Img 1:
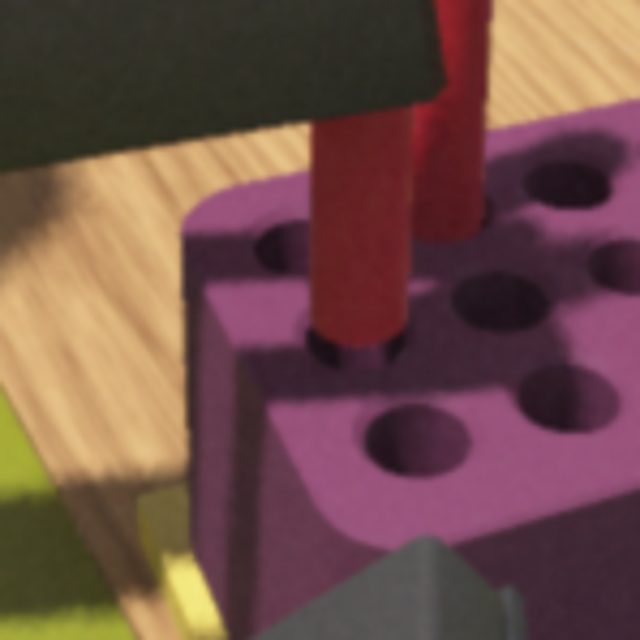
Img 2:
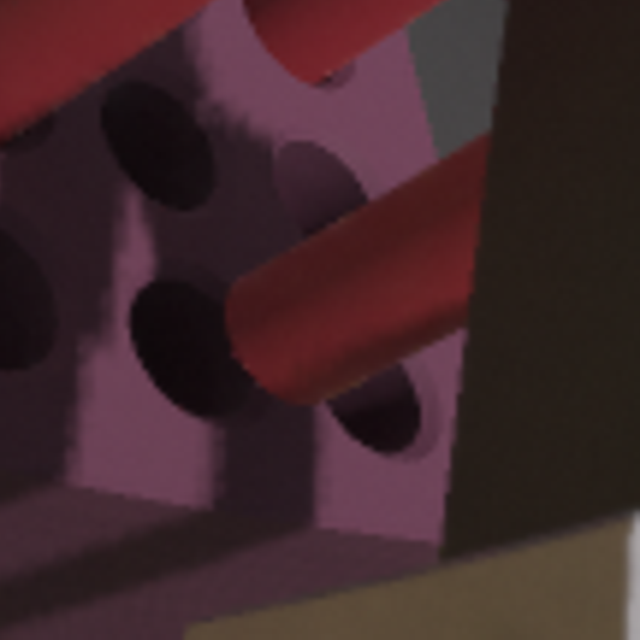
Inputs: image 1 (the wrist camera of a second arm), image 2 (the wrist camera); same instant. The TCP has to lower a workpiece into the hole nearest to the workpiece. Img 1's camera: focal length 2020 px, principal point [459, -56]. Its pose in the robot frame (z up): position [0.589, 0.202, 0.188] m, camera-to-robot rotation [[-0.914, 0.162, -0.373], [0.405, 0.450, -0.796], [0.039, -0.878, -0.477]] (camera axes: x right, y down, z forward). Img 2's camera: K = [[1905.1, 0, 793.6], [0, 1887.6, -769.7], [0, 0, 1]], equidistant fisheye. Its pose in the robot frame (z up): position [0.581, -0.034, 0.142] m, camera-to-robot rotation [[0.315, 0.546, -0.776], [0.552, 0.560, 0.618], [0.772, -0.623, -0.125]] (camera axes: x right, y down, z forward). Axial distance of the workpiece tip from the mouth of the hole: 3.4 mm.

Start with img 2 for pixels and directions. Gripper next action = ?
Shift the workpiece 2.3 mm up in the image and 2.0 mm toward the camera. Then slide it straight in.
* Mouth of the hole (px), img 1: [356, 330]
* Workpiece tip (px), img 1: [358, 323]
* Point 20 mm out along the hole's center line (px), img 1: [358, 170]
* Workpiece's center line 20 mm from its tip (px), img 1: [361, 159]
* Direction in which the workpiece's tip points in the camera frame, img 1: [-0.04, 0.88, 0.47]
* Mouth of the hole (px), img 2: [202, 342]
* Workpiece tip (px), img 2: [271, 345]
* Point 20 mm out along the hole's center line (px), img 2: [412, 224]
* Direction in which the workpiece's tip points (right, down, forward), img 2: [-0.77, 0.62, 0.13]
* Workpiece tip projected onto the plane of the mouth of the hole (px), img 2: [238, 363]
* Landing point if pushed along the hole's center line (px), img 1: [358, 349]
